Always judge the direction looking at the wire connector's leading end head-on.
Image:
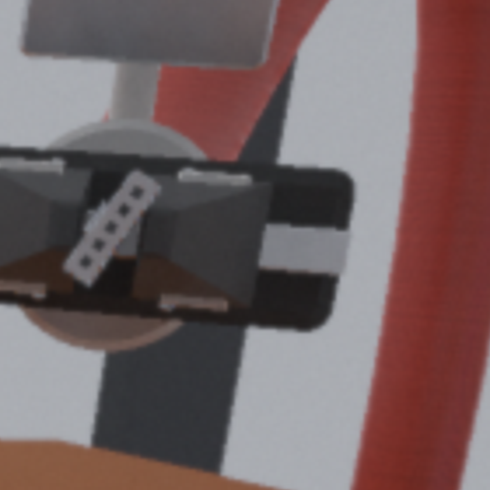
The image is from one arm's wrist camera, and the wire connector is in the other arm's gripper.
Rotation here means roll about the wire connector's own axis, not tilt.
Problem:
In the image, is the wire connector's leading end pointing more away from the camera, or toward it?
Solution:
Toward
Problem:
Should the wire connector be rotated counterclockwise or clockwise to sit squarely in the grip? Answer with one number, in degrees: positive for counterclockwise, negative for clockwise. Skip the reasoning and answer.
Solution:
29
